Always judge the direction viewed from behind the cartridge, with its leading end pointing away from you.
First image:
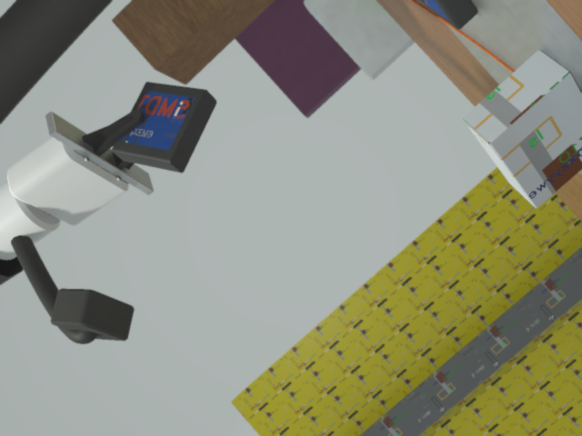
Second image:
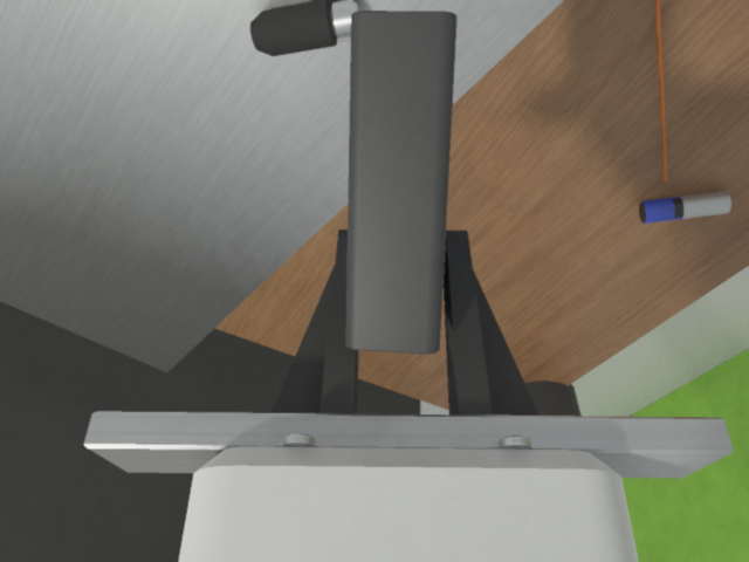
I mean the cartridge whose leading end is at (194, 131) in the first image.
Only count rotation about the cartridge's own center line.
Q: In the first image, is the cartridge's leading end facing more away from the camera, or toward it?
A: toward
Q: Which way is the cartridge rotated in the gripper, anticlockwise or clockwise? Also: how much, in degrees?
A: anticlockwise, 5 deg
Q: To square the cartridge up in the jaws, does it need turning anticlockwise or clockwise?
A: clockwise
